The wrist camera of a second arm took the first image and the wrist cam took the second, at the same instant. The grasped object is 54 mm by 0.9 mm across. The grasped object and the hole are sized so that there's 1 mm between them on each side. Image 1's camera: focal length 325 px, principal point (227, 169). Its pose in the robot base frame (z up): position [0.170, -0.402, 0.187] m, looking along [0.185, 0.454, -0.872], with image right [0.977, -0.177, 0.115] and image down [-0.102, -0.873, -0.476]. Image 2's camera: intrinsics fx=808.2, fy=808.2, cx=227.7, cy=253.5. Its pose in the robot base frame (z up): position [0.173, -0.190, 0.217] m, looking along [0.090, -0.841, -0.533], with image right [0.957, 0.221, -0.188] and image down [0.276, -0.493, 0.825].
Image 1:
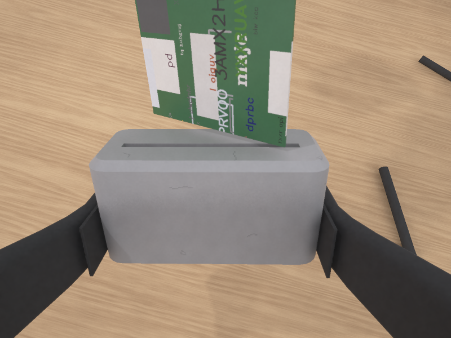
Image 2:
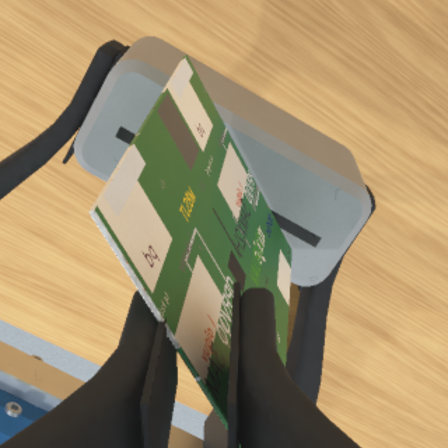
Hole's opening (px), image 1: (210, 145)
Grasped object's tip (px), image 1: (212, 128)
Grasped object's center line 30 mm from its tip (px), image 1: (206, 34)
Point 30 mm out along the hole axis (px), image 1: (207, 44)
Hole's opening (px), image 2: (220, 188)
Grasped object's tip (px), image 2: (240, 157)
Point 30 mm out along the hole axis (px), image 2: (215, 235)
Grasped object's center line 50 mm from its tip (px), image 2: (218, 254)
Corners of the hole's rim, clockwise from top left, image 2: (120, 126), (321, 238), (315, 247), (114, 136)
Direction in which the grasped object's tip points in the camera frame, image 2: [0.10, -0.45, 0.89]
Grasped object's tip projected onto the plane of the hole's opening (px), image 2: (240, 155)
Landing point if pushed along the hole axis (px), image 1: (212, 134)
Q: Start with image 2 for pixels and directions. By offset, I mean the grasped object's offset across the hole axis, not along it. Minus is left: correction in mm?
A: -4.1 mm
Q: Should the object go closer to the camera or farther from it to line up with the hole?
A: Farther
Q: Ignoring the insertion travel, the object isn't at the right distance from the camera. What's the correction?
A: Move it farther from the camera.
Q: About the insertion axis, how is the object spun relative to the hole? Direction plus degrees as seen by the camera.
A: CW 33°
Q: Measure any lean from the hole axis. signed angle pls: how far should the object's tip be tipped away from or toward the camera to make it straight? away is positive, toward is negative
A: +4°
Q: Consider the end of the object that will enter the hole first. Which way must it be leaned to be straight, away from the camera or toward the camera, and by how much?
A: Away from the camera, 4°
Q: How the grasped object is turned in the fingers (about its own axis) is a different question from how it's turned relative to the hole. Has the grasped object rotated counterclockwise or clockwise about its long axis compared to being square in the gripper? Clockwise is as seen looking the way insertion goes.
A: Counterclockwise
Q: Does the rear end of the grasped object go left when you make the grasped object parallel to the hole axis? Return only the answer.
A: No
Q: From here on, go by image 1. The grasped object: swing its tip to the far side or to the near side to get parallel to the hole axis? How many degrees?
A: Near side, 5 degrees
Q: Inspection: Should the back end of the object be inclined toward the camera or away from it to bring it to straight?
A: The back end should be inclined 5° away from the camera.
